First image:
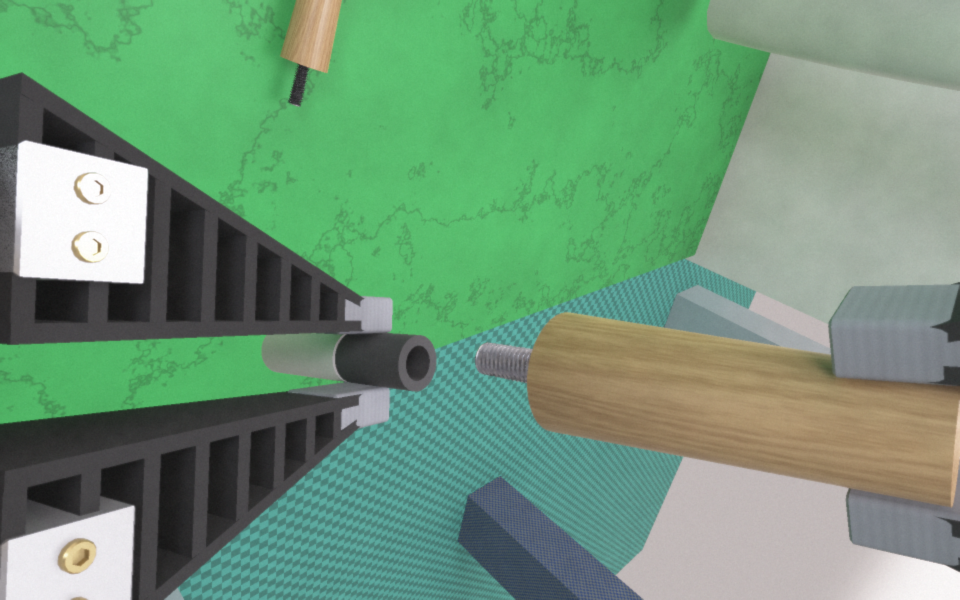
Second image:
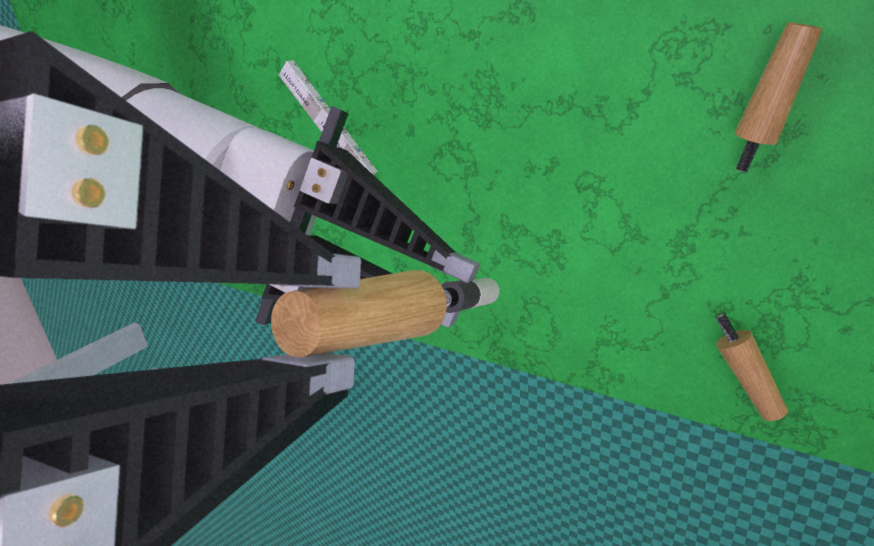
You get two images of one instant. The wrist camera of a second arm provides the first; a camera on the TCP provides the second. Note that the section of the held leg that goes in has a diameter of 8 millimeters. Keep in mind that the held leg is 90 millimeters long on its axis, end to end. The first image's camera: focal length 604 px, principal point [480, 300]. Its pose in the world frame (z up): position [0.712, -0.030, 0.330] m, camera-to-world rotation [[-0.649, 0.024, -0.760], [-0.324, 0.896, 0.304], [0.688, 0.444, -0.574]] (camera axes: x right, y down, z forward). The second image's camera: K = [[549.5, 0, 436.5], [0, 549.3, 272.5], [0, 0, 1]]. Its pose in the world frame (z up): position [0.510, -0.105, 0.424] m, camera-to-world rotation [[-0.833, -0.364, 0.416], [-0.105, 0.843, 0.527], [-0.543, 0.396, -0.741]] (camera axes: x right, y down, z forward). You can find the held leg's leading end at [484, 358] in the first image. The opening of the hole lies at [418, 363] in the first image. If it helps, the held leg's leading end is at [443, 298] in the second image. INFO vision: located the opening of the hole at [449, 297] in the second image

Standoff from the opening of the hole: 18.2 mm
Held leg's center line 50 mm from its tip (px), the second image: [376, 310]
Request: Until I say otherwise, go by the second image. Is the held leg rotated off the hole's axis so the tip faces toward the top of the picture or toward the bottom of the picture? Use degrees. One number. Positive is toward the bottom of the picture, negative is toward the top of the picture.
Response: 0.0
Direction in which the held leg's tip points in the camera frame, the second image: [0.47, -0.04, 0.88]
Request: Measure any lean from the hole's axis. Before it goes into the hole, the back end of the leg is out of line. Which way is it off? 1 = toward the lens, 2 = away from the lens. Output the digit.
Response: 2
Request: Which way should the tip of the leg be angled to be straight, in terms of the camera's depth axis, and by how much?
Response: Away from the camera, 5.8°
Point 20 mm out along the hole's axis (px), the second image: [432, 300]
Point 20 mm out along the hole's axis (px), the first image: [481, 369]
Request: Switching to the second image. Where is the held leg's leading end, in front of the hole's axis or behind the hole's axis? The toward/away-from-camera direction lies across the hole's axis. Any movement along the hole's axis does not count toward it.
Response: In front
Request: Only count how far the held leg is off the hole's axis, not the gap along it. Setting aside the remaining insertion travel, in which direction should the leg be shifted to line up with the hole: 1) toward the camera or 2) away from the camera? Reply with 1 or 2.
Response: 2
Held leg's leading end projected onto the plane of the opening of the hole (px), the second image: [458, 296]
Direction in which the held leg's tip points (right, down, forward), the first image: [-0.75, -0.07, 0.66]
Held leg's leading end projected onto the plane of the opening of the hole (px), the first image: [428, 353]
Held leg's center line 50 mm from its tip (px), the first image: [686, 393]
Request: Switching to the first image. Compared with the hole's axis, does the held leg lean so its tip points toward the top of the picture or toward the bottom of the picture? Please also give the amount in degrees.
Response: Up, 3.8°
